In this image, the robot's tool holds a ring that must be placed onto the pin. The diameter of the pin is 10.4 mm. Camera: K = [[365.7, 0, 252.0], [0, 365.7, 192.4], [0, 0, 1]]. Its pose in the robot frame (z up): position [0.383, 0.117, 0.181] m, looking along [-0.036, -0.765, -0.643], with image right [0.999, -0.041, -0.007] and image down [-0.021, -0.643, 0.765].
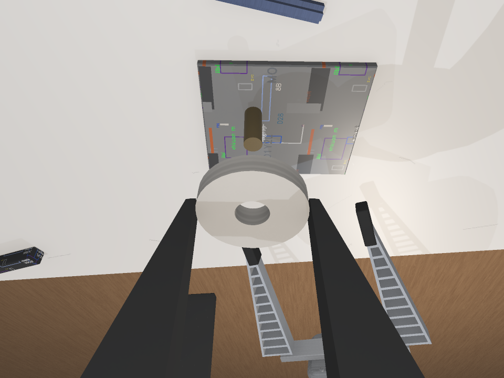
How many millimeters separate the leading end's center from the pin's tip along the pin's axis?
46.8 mm

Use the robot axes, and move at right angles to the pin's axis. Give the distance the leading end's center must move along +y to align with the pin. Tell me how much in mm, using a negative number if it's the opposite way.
-11.8

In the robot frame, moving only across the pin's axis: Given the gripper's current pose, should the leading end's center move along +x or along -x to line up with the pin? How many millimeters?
0.7 mm -x

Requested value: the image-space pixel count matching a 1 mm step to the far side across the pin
1.4

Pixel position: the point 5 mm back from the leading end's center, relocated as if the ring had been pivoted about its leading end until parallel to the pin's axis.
(252, 205)

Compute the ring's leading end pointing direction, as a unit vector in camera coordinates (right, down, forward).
[0.02, -0.70, 0.71]

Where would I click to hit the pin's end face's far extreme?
(252, 151)

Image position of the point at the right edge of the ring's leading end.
(307, 198)

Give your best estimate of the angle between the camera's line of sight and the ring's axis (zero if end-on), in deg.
45

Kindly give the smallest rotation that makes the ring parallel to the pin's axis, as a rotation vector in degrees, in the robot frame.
[5, 1, 0]

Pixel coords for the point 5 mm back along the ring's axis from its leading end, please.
(252, 205)

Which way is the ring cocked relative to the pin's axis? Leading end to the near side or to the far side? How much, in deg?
5° to the far side

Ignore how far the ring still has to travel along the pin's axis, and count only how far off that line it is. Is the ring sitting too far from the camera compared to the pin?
No

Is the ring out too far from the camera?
No

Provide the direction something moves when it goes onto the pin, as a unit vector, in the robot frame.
[0.00, 0.00, -1.00]

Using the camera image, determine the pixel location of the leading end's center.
(252, 196)

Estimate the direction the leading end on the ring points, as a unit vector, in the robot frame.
[0.01, -0.09, -1.00]

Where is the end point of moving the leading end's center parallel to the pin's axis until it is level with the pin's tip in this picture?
(253, 127)

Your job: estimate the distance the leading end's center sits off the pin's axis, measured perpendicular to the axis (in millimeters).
11.8

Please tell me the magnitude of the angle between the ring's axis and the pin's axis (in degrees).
5
